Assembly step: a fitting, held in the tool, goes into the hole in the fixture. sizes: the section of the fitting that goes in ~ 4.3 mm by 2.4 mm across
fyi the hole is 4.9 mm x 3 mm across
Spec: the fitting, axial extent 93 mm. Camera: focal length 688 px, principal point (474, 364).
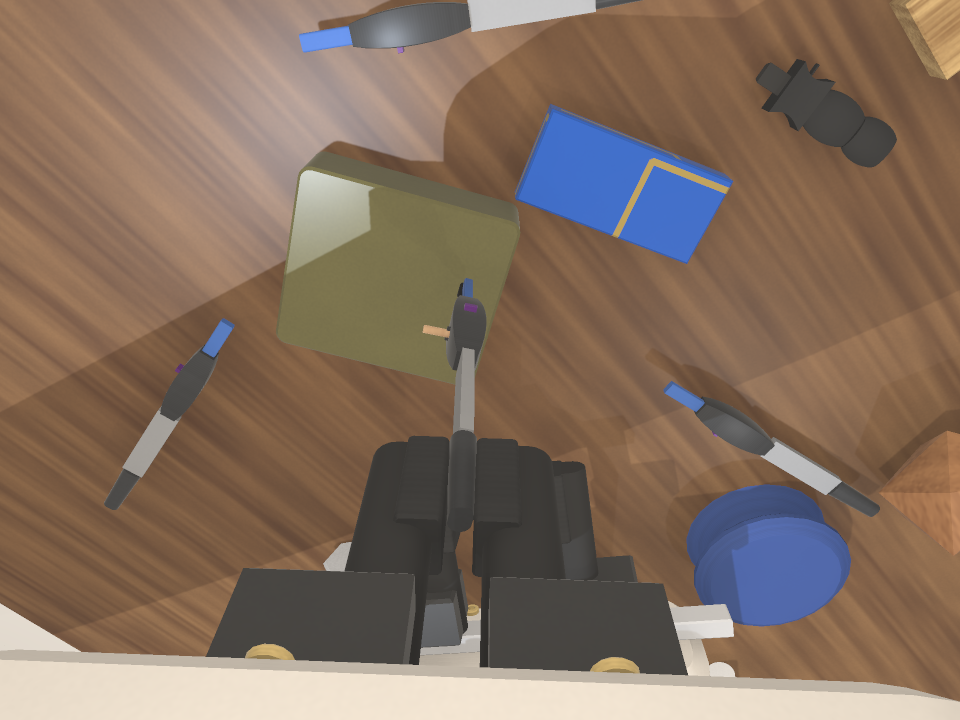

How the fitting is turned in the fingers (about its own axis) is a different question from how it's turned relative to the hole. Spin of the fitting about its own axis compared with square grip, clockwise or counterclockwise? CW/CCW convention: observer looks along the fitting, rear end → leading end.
clockwise

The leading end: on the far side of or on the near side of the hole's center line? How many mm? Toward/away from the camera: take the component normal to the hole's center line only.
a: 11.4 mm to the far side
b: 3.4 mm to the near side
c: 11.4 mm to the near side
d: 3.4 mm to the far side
b

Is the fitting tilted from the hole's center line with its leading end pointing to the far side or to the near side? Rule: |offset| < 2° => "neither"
neither

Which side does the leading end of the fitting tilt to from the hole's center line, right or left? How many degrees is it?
1° left
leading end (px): (467, 285)
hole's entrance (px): (464, 291)
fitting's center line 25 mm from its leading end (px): (466, 326)
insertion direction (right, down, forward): [0.03, -0.50, 0.87]
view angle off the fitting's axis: 24°
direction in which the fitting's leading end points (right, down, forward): [0.00, -0.51, 0.86]
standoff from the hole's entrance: 3.6 mm
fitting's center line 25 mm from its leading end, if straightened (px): (463, 325)
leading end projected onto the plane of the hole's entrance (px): (467, 280)
